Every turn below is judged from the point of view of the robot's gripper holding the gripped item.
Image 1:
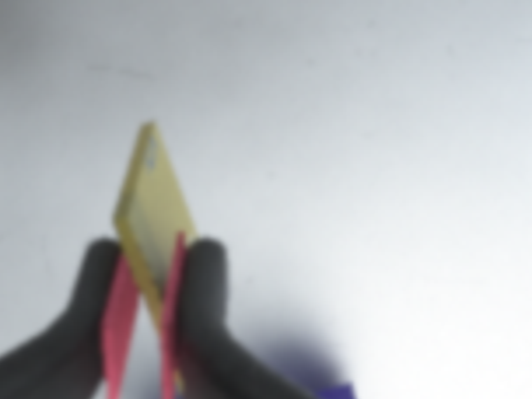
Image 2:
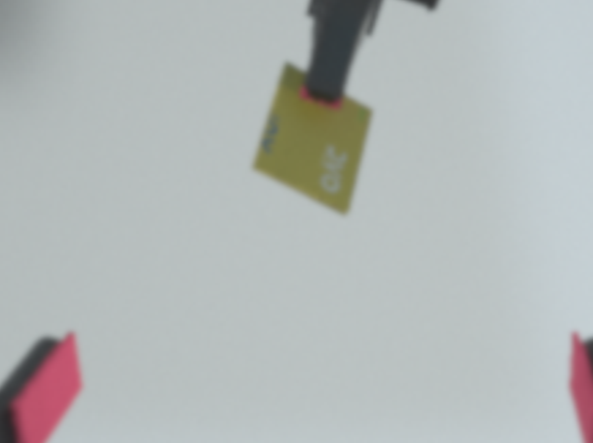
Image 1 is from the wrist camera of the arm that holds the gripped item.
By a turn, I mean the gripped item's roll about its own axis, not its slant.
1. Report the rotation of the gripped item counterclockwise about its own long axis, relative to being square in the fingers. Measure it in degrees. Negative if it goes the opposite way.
17
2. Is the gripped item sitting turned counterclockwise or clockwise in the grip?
counterclockwise
